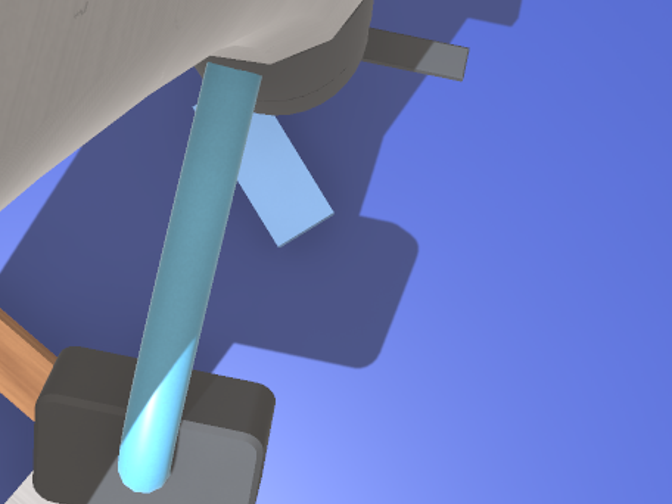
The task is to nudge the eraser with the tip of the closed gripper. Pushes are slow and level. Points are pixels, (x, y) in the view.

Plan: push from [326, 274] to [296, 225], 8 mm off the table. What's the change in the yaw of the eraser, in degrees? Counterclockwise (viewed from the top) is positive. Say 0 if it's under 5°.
0
